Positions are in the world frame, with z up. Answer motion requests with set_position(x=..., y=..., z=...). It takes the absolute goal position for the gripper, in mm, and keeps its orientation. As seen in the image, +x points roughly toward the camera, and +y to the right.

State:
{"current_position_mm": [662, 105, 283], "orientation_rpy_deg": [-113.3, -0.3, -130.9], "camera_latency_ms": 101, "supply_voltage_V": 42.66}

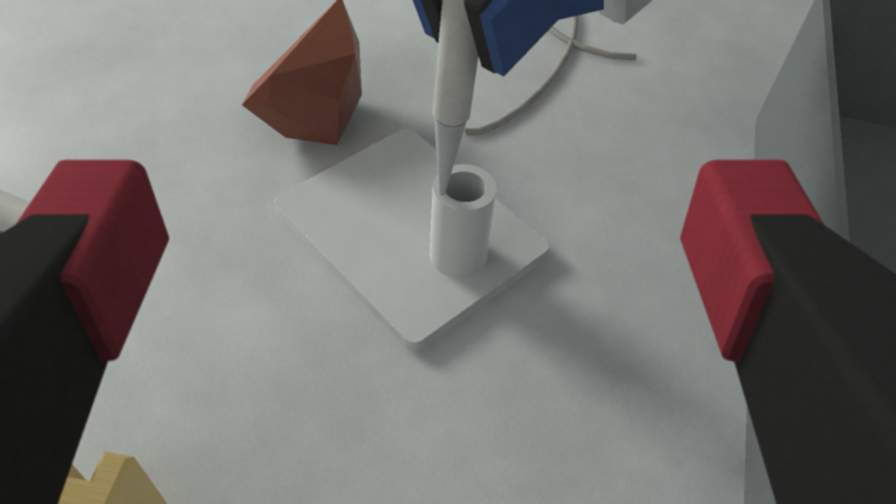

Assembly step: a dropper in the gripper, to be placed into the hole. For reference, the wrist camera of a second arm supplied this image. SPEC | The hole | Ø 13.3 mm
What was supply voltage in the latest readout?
42.66 V
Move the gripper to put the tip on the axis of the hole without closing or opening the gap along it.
set_position(x=658, y=112, z=283)
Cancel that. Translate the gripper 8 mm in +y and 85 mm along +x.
set_position(x=747, y=113, z=283)
